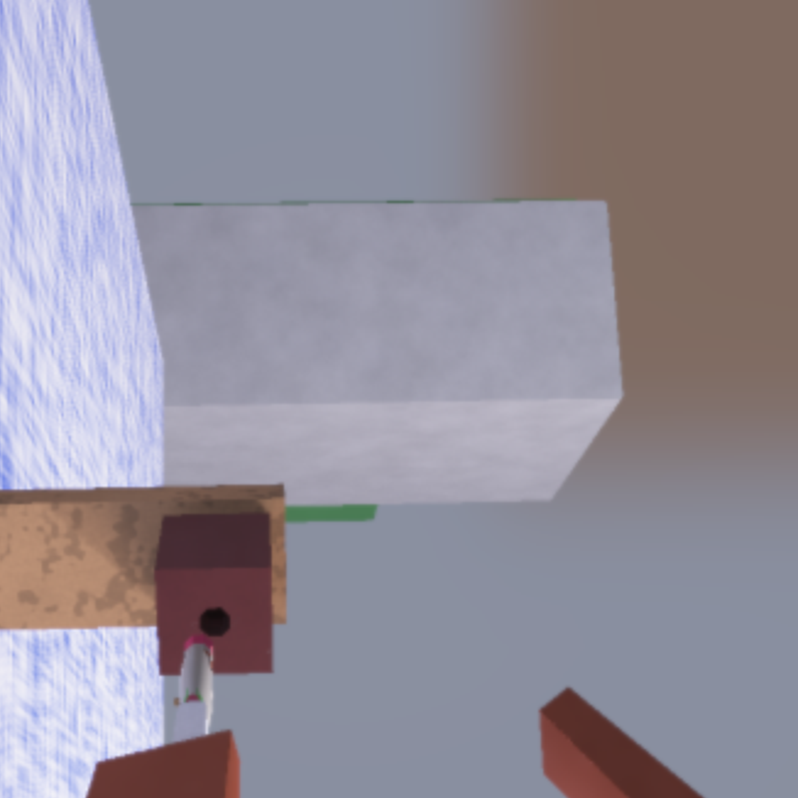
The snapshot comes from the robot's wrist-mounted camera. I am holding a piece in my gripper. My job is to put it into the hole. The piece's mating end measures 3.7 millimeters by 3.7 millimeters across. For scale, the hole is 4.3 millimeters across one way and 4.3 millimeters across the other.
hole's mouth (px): (214, 622)
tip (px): (199, 646)
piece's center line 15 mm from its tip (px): (195, 703)
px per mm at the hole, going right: 7.3
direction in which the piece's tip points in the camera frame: [-0.05, -0.37, 0.93]
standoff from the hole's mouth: 3.0 mm
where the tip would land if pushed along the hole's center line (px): (199, 636)

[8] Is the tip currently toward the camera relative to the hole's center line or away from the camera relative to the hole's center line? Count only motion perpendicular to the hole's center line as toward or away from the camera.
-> away

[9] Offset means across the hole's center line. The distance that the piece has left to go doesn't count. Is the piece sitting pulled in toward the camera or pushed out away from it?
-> Pushed out away from the camera, 2.3 mm.

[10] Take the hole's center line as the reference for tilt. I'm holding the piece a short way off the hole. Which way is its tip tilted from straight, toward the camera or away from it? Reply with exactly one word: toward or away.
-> toward

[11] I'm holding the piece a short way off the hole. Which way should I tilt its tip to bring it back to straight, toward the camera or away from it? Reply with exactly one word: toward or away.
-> away
